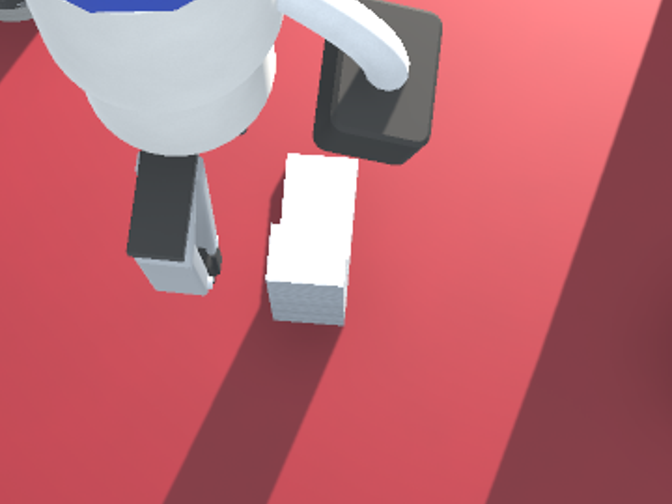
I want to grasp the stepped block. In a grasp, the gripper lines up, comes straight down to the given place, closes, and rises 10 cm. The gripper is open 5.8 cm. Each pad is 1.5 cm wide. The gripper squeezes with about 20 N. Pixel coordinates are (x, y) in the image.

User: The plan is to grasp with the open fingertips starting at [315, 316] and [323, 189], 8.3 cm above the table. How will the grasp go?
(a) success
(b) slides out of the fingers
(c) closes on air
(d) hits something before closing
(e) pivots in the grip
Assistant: c
